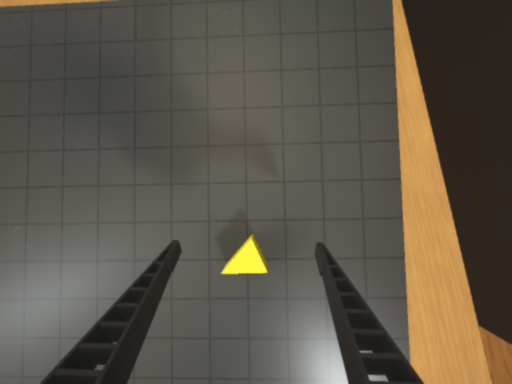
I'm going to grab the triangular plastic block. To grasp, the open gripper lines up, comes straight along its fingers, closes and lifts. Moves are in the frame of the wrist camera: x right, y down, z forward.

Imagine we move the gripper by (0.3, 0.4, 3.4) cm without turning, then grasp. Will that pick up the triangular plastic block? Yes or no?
No

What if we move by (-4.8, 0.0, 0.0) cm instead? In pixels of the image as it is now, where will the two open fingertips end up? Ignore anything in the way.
(107, 245) and (240, 247)

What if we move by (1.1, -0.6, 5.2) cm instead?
(213, 223) and (311, 225)
